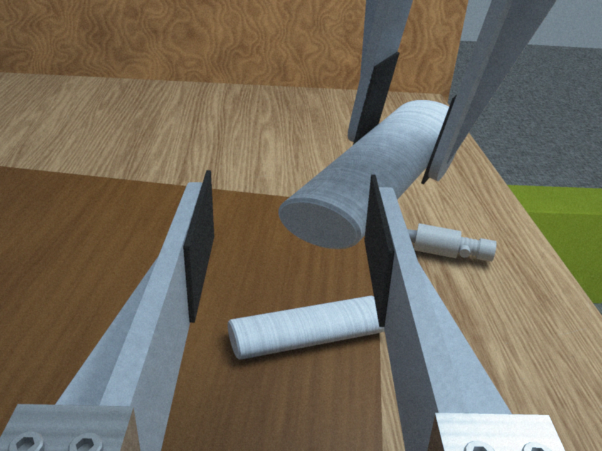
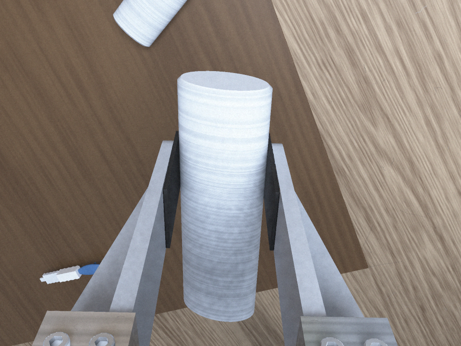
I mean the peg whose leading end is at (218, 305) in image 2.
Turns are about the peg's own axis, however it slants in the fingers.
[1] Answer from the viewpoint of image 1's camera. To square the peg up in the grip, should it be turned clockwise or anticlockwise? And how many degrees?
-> clockwise, 16.0°

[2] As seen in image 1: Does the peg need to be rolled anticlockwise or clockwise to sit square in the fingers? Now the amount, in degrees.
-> clockwise, 16.0°

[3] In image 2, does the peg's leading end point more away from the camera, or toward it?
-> away
